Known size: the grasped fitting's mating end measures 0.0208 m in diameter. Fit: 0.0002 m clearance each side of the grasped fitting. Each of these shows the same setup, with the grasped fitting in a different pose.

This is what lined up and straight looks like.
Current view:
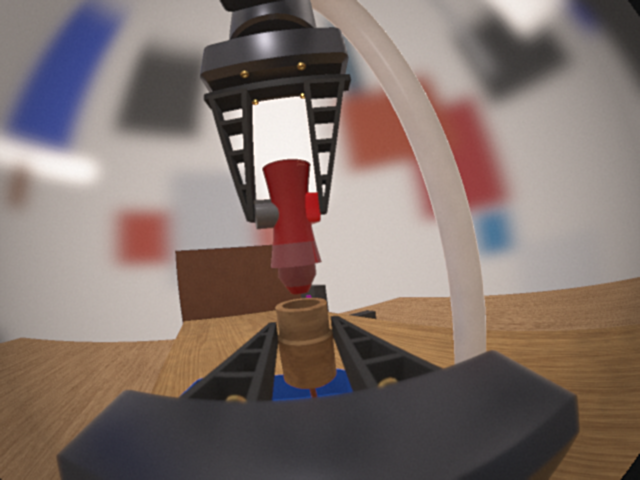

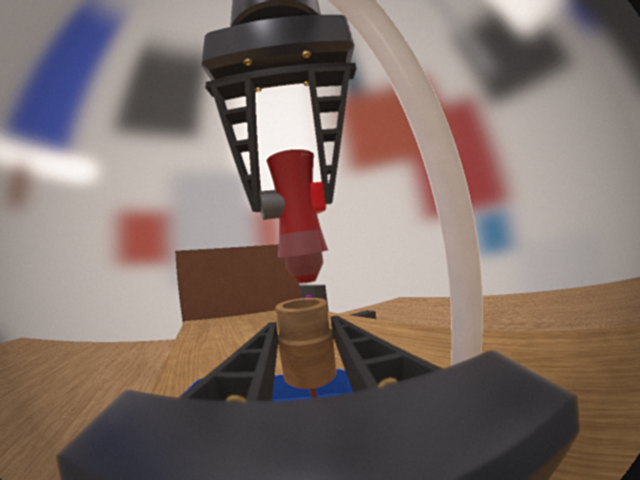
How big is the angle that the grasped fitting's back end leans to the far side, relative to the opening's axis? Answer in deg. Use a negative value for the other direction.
0.0
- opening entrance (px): (301, 303)

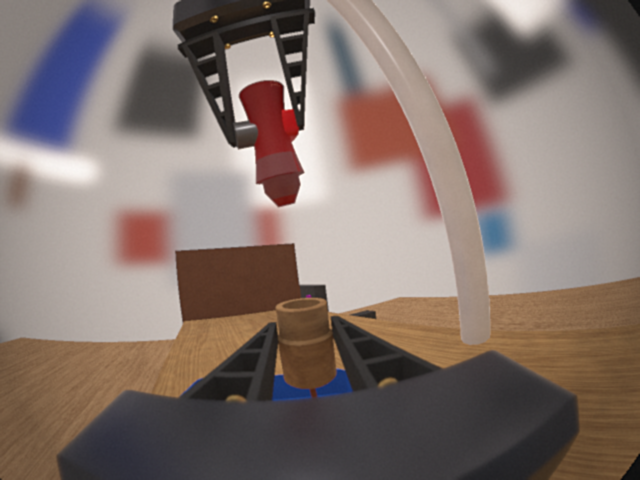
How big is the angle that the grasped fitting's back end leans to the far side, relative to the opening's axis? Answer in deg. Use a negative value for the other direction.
-8.1
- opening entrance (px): (301, 303)

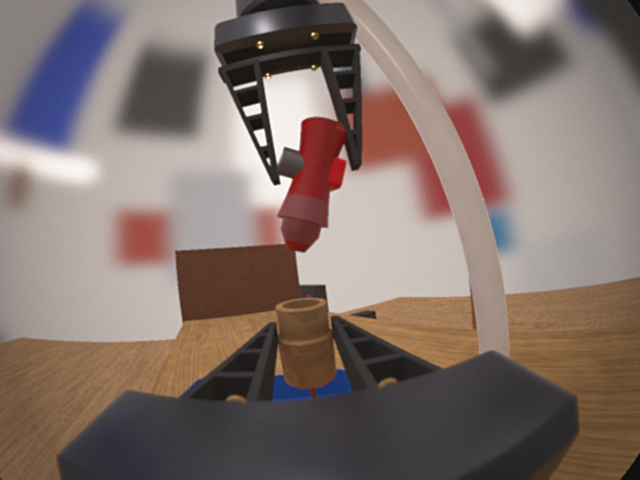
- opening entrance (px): (301, 303)

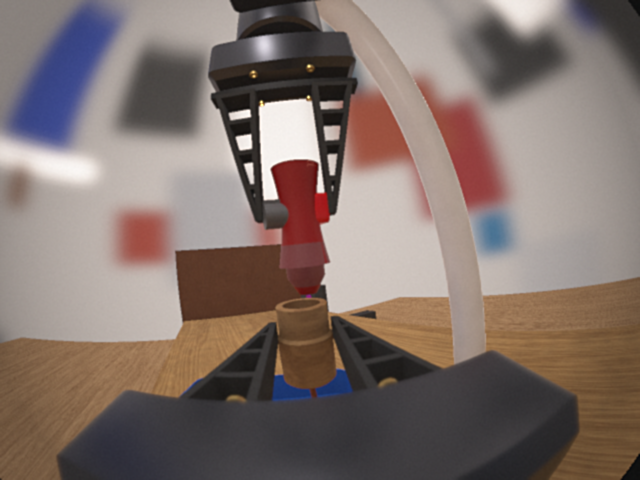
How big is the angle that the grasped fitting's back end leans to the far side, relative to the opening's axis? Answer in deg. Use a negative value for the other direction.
0.0
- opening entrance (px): (301, 303)

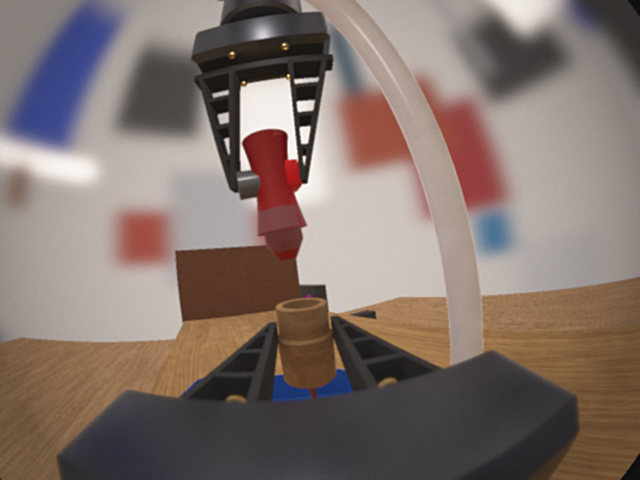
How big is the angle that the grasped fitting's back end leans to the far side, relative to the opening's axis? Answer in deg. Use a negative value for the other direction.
+0.7
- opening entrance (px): (301, 303)

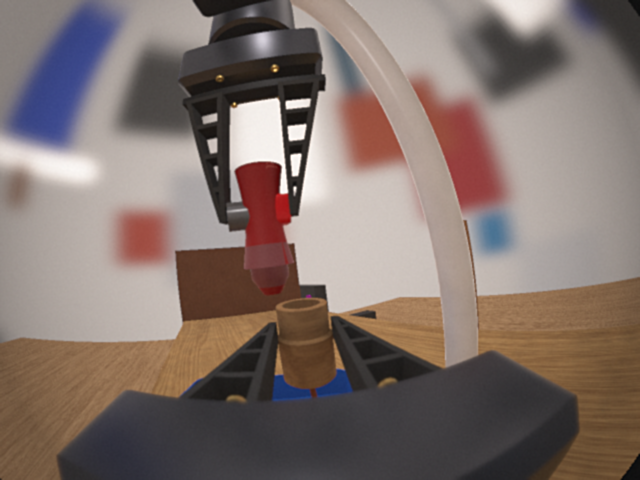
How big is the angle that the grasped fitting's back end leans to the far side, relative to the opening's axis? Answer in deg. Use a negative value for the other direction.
+0.5
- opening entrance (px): (301, 303)
